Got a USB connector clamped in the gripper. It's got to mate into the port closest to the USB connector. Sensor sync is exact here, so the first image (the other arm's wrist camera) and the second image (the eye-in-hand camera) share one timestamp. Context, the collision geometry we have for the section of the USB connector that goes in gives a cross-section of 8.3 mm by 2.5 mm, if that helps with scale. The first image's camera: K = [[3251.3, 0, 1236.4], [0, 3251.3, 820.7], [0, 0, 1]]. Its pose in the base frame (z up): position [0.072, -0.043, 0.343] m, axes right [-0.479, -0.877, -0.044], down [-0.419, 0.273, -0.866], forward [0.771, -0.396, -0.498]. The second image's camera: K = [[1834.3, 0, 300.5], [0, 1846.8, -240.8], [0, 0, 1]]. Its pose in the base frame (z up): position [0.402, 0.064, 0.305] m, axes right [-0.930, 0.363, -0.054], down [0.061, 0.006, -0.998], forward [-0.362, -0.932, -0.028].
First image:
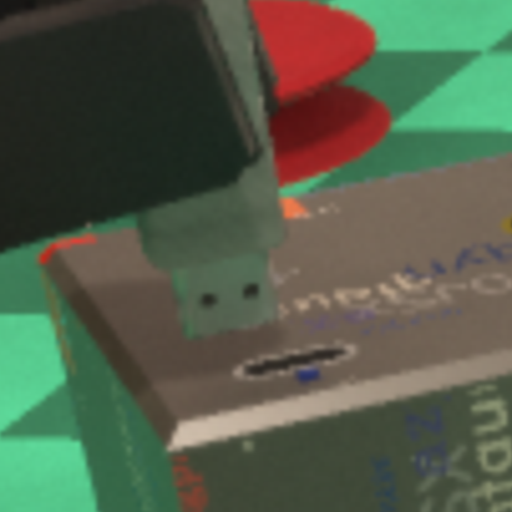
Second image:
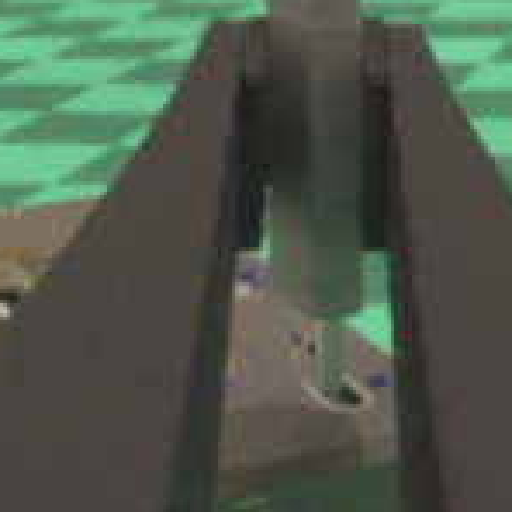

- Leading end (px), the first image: (232, 326)
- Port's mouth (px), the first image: (295, 361)
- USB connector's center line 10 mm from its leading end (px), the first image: (210, 216)
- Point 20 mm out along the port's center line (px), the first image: (249, 134)
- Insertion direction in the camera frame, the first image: [0.04, 0.87, 0.50]
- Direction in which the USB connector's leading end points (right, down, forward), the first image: [0.02, 0.85, 0.53]
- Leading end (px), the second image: (316, 379)
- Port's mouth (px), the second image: (336, 391)
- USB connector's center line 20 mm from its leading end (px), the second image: (314, 156)
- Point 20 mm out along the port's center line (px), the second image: (324, 175)
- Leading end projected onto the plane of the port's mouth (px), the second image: (318, 412)
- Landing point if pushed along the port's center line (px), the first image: (239, 359)
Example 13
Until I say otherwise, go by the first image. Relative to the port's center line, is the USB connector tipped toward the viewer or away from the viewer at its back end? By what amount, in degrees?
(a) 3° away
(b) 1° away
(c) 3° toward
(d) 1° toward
c
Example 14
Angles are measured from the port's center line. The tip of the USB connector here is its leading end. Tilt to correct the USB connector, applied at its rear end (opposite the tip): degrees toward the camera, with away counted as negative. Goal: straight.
-3°
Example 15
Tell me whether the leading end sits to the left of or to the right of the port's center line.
Left
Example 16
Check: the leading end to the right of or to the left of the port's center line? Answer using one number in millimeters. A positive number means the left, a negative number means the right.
4.5
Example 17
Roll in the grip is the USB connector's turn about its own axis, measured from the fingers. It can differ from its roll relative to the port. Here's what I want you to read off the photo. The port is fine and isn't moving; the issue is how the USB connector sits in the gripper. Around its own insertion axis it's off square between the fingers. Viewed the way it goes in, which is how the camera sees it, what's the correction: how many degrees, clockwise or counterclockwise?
24 degrees clockwise
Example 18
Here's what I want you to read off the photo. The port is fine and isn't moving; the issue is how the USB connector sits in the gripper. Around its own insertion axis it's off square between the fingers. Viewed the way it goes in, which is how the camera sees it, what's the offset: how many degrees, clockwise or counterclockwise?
24 degrees counterclockwise
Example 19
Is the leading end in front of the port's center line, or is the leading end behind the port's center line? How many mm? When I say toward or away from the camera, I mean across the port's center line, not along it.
2.6 mm behind
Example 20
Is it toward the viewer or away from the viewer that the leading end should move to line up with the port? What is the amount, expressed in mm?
2.6 mm toward
